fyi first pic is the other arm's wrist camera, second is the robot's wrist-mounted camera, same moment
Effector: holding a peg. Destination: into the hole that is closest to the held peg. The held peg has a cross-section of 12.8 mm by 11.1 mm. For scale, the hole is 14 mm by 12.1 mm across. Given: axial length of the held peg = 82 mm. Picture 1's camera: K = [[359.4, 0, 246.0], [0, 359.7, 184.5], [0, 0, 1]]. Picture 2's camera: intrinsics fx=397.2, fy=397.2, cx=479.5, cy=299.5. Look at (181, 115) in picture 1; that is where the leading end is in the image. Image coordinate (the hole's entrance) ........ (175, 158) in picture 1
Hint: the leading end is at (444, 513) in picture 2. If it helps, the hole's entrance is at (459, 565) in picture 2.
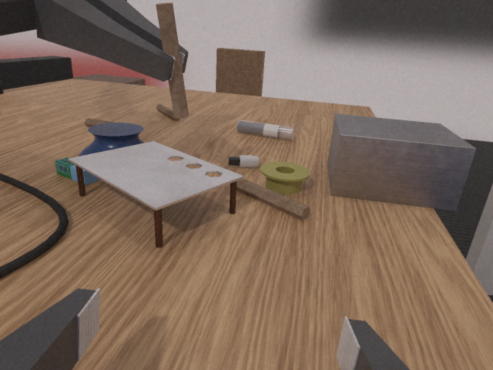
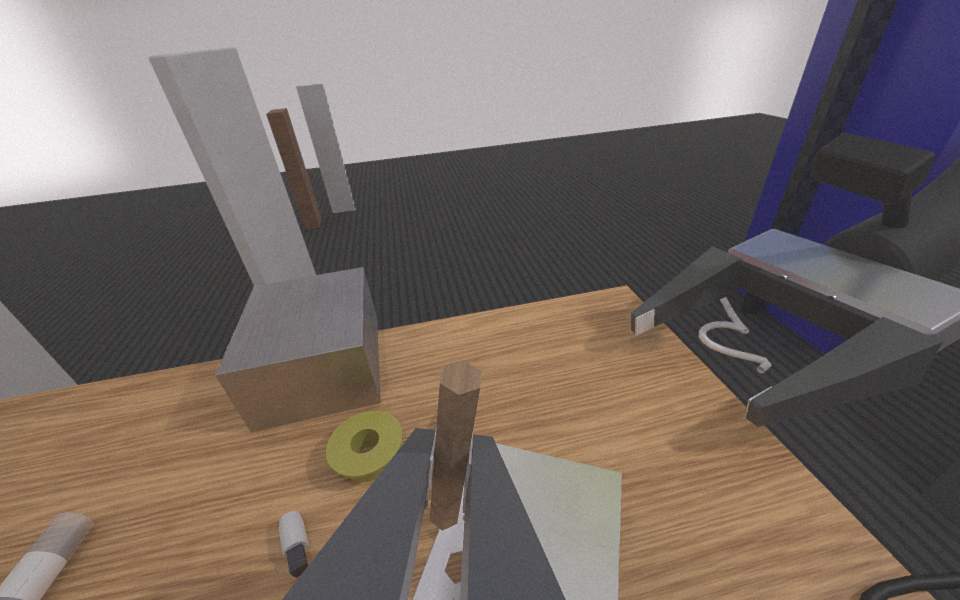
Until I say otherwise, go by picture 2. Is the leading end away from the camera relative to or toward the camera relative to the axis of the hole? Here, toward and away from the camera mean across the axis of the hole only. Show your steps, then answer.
Picture 2: leading end at (444, 513), hole at (459, 565)
Picture 1: leading end at (181, 115), hole at (175, 158)
Let g be the gap along the axis, d the offset away from picture 2's camera, and s the offset to the right in picture 2
s ≈ -1.5 mm
In picture 2 it looks 18.6 mm out along the axis: 0.38 g + 0.93 d + 0.01 s = 18.6
In picture 1 it looks 34.5 mm out along the axis: 0.94 g - 0.1 d - 0.31 s = 34.5
Solving: g = 36.7 mm, d = 5.0 mm
Answer: away
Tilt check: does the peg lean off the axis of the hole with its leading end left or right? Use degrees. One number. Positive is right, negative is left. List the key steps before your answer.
Leading end at (444, 513)
50 mm back along its center line: (453, 442)
If it were straight, that would be at (426, 436)
The difference has a component of 24.2 px right
At about 3.09 px/mm, that's 24.2 / 3.09 = 7.8 mm
Its rear end leans asin(7.8 / 50) = 9° that way, so its leading end points left
Answer: -9
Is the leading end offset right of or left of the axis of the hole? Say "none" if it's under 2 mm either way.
none
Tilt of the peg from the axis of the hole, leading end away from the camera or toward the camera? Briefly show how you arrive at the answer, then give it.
Leading end at (444, 513)
50 mm back along its center line: (453, 442)
If it were straight, that would be at (426, 436)
The difference has a component of 11.8 px toward the camera
At about 2.55 px/mm, that's 11.8 / 2.55 = 4.6 mm
Its rear end leans asin(4.6 / 50) = 5° that way, so its leading end points away from the camera
Answer: away
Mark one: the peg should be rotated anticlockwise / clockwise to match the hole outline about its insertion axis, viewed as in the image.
clockwise
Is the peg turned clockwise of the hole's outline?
No.
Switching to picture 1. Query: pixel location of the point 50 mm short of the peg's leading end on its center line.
(171, 51)
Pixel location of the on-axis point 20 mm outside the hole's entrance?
(175, 135)
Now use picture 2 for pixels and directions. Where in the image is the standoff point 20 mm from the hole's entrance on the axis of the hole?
(455, 544)
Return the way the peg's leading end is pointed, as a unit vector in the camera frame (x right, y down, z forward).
[-0.11, 0.79, 0.60]
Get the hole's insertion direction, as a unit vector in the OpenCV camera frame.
[0.07, 0.82, 0.57]
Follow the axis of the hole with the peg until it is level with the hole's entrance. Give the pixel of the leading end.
(453, 555)
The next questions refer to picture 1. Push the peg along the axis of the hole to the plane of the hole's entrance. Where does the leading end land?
(181, 158)
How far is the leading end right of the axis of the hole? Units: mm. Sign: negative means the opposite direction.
5.4
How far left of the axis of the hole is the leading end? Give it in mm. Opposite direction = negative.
-5.4
